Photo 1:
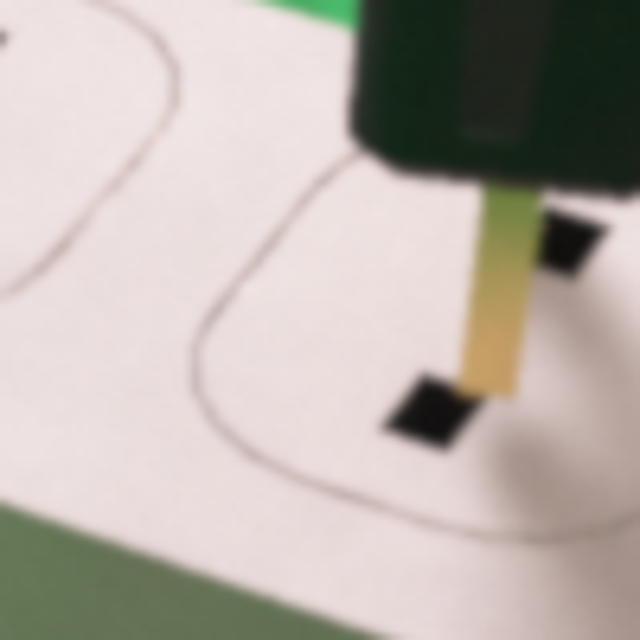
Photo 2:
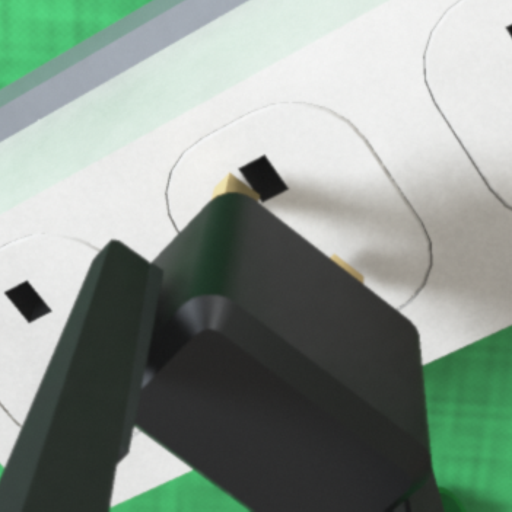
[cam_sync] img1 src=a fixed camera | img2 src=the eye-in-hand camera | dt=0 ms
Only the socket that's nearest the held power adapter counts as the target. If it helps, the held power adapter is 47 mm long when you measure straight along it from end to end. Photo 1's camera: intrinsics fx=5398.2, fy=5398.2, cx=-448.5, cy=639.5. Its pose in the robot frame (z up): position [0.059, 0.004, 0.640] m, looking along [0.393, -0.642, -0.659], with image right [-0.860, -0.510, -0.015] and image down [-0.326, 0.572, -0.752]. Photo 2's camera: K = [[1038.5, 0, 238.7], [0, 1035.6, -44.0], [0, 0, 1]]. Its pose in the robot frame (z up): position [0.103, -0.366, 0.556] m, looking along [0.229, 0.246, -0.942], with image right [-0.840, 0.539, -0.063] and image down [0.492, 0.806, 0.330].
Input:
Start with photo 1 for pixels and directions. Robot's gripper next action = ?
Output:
Tilt the held power adapter's back end 3° to the near side, pivoting on its tip. Twist it 18° clockwise, as seen from its back end. Shift the held power adapter 2 mm to the near side. Then slide it straight in.

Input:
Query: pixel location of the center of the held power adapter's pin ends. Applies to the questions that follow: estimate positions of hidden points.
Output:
(502,284)

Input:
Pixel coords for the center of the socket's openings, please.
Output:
(498,325)

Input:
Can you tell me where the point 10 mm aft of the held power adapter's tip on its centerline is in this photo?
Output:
(517,162)

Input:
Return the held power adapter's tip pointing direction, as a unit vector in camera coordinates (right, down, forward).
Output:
[0.00, 0.78, 0.62]

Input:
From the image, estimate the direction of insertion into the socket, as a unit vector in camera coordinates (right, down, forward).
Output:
[0.02, 0.75, 0.66]

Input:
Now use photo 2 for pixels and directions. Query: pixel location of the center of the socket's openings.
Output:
(299,229)

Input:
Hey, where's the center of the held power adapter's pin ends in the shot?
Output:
(289,230)

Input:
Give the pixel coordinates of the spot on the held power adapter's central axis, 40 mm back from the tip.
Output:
(271,405)

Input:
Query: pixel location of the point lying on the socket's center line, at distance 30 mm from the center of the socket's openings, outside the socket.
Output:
(297,355)

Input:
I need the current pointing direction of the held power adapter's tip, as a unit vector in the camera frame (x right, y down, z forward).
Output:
[0.10, -0.30, 0.95]

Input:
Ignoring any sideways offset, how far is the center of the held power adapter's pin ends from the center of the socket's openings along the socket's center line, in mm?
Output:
2 mm

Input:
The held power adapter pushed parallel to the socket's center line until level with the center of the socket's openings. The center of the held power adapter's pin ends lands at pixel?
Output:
(289,223)

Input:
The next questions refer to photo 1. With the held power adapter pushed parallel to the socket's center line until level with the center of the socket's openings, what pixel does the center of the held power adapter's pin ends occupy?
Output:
(499,308)
